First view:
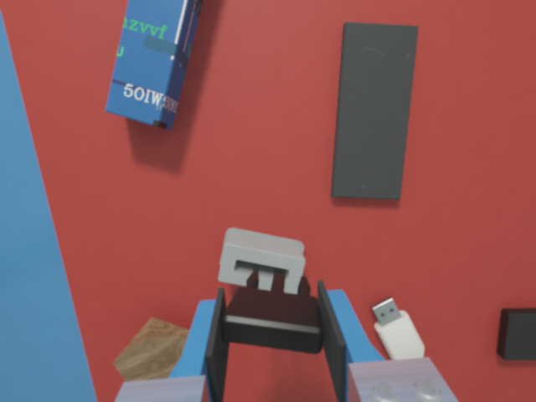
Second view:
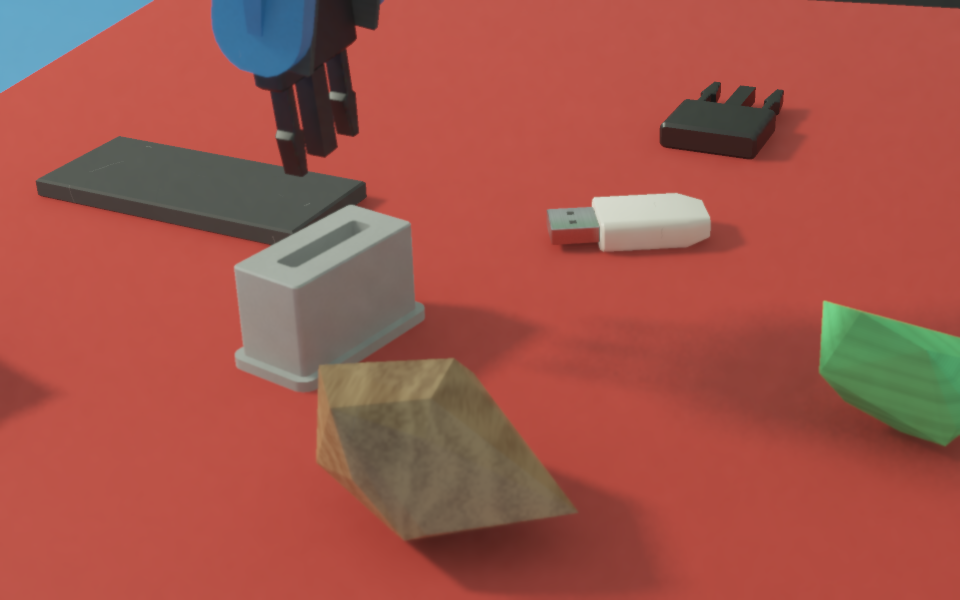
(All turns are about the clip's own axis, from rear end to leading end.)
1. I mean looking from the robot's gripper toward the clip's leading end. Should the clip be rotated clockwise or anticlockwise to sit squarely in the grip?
Anticlockwise
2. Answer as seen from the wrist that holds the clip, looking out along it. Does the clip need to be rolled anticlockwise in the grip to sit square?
Yes
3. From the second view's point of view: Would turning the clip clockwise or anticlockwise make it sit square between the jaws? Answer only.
Anticlockwise
